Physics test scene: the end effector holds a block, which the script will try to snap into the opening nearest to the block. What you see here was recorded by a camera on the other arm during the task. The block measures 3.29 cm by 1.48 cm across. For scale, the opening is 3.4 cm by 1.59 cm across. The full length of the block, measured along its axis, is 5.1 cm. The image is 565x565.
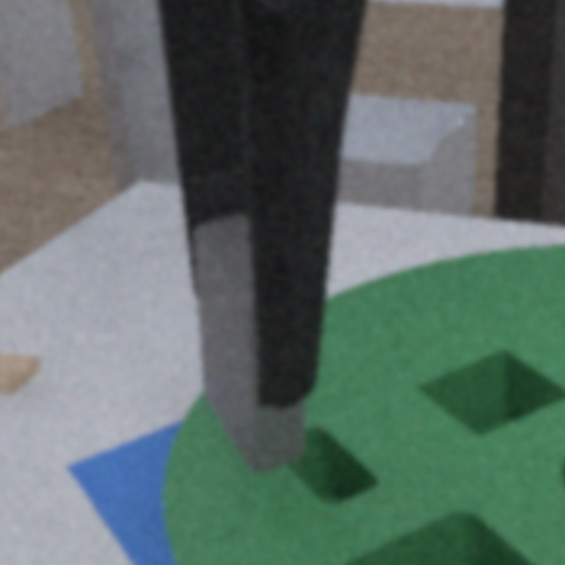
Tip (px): (252, 423)
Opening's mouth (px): (324, 464)
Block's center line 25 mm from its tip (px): (251, 350)
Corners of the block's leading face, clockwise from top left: (200, 390), (252, 374), (307, 457), (253, 476)
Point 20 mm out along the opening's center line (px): (313, 400)
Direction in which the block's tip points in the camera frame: [-0.08, 0.63, 0.77]
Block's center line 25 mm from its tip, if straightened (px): (235, 338)
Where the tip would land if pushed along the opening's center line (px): (261, 466)
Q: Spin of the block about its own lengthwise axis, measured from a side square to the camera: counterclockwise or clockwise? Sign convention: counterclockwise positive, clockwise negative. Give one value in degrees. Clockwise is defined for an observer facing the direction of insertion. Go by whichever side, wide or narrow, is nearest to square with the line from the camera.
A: 24
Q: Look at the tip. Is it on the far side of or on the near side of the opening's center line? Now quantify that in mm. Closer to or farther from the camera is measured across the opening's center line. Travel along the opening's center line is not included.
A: 4.2 mm to the far side
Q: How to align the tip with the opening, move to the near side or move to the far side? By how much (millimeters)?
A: 4.2 mm to the near side
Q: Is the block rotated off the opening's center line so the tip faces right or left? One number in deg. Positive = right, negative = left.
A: -8
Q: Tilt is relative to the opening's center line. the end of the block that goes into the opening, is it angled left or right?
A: left
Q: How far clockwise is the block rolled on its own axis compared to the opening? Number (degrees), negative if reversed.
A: 2
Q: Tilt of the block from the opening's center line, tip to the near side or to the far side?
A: Far side
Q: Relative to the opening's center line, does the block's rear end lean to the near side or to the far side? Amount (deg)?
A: 14° to the near side
